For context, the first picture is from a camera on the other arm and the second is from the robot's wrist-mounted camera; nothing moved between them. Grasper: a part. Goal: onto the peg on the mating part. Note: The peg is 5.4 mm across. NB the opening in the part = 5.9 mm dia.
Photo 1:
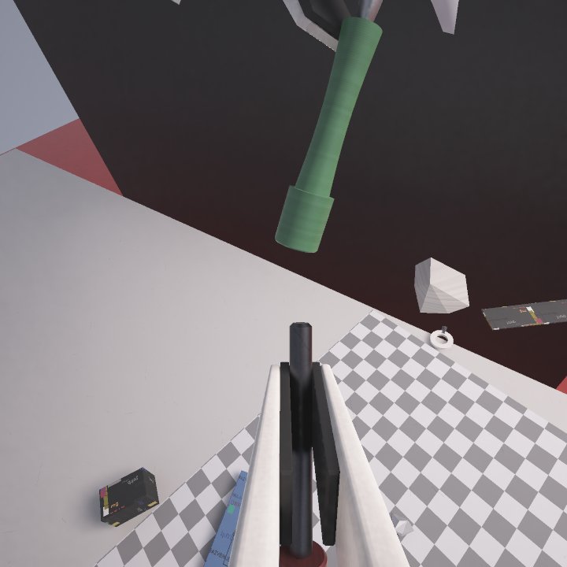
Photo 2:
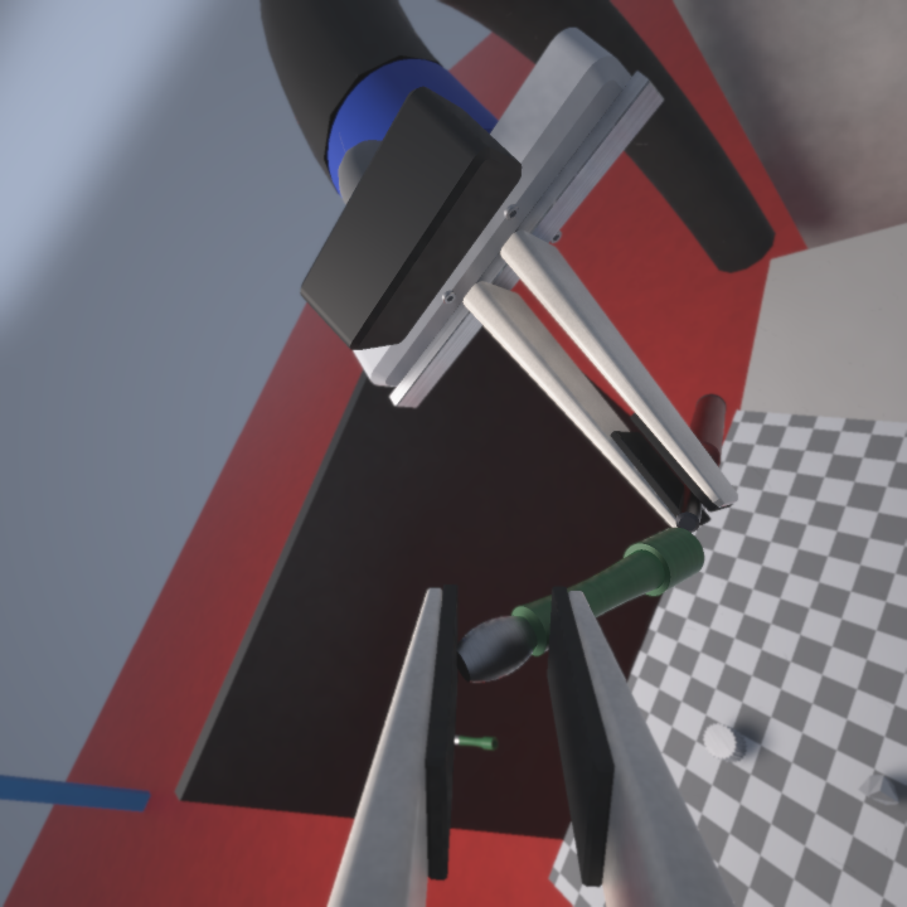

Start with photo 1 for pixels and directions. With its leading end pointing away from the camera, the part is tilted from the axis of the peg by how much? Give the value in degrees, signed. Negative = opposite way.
20
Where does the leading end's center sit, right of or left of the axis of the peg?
Left
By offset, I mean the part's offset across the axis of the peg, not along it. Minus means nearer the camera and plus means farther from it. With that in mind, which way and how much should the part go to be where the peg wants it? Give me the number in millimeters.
+1 mm
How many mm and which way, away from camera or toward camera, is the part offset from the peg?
1 mm toward the camera.
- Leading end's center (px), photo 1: (295, 245)
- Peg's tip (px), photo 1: (300, 322)
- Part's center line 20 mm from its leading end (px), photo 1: (321, 159)
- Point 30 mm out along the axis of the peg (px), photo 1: (300, 198)
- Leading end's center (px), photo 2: (681, 551)
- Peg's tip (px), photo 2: (687, 524)
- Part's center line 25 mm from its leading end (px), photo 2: (607, 589)
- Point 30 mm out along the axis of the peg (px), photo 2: (675, 584)
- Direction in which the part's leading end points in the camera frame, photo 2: [0.79, -0.18, 0.59]
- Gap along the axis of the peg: 18 mm
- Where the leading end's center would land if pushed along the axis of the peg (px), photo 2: (688, 518)
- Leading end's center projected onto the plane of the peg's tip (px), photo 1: (295, 323)
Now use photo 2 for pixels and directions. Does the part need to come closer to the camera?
No.
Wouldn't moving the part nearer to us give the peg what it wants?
No
